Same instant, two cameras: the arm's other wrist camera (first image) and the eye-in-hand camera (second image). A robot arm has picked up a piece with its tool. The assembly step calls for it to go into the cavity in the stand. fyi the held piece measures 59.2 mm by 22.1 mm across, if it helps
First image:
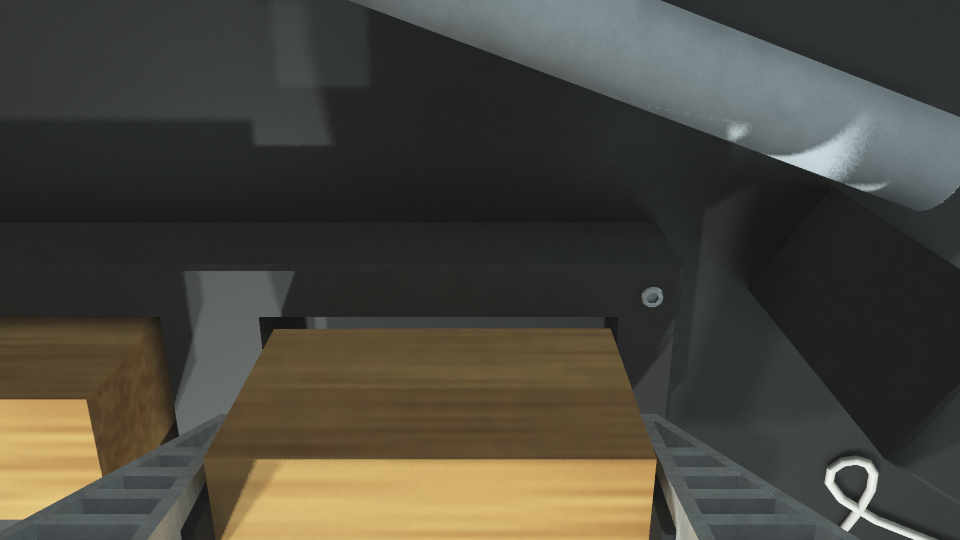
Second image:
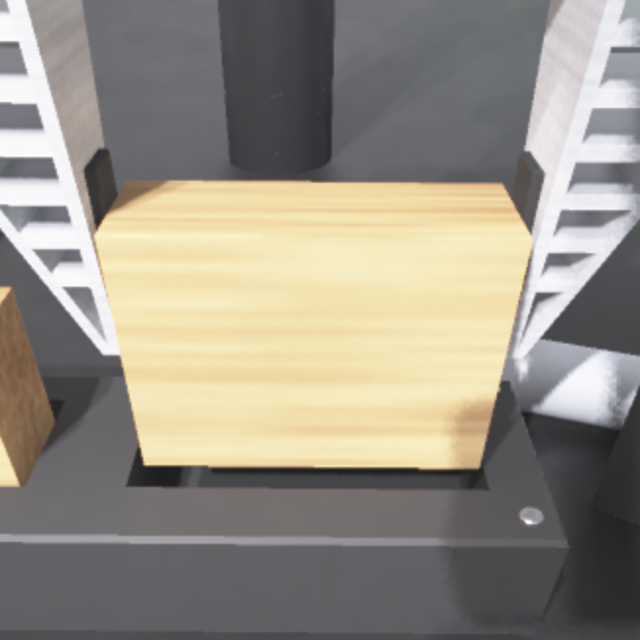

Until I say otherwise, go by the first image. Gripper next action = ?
It's lined up and straight, so push it straight in.
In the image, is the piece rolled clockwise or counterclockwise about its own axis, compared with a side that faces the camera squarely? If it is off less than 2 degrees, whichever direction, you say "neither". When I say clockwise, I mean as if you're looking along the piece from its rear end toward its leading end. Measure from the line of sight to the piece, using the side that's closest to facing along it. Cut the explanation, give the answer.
counterclockwise
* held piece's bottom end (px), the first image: [443, 383]
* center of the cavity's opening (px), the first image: [439, 383]
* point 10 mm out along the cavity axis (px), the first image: [437, 412]
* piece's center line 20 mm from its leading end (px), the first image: [438, 447]
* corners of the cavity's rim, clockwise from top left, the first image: [258, 316], [618, 316], [609, 445], [273, 445]
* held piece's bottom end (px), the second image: [312, 429]
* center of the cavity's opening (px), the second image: [308, 442]
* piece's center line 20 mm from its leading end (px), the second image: [313, 330]
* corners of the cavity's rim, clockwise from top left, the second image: [151, 400], [466, 403], [489, 490], [125, 487]
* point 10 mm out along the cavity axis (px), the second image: [308, 396]
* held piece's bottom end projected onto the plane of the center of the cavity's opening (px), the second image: [312, 438]
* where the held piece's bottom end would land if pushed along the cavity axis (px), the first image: [443, 378]
